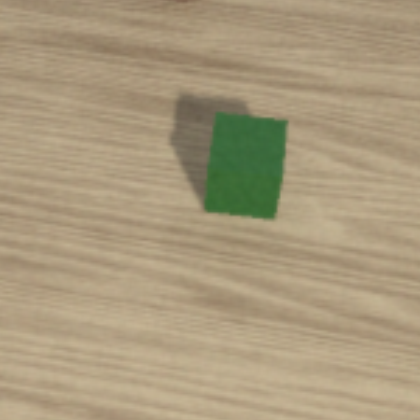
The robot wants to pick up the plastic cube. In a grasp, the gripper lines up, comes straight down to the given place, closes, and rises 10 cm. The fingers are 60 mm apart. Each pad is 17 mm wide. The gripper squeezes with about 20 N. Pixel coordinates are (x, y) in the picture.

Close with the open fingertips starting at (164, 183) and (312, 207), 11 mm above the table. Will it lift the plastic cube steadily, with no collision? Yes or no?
Yes
